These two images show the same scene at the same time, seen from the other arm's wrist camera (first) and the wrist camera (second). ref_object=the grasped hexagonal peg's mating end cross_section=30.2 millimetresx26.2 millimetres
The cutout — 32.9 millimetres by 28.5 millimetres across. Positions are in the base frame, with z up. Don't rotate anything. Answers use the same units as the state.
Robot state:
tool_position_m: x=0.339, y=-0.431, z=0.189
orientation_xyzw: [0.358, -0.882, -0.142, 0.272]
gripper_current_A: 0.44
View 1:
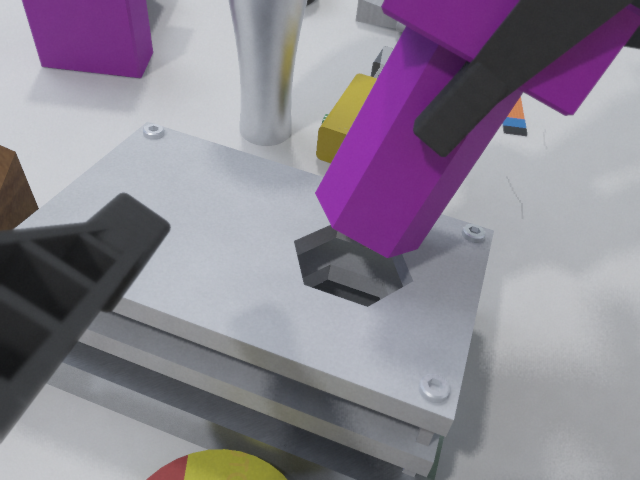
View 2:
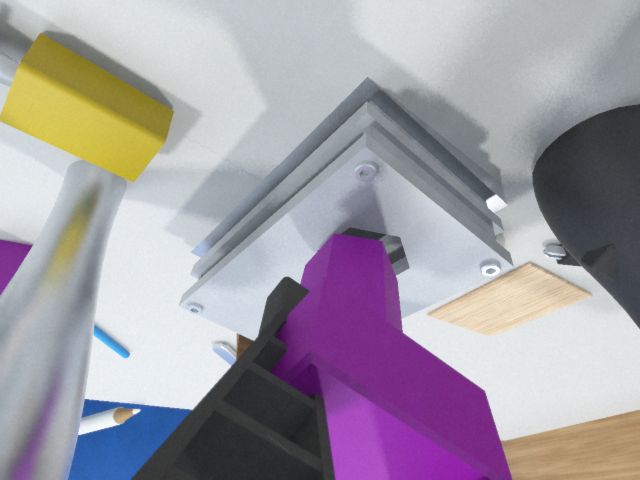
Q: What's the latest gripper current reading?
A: 0.44 A
